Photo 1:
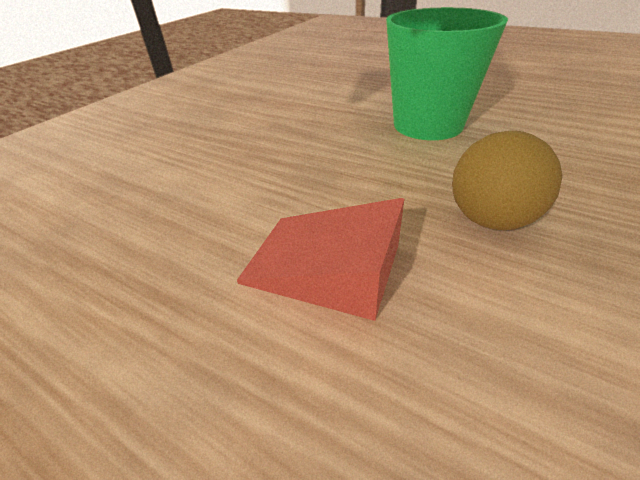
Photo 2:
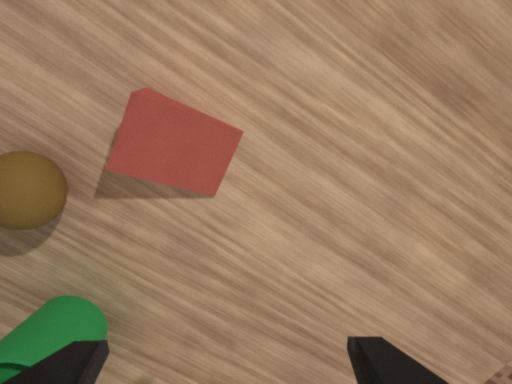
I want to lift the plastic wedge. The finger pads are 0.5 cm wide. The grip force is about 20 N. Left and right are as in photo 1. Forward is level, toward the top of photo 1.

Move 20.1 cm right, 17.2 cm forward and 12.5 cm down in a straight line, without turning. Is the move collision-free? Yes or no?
No
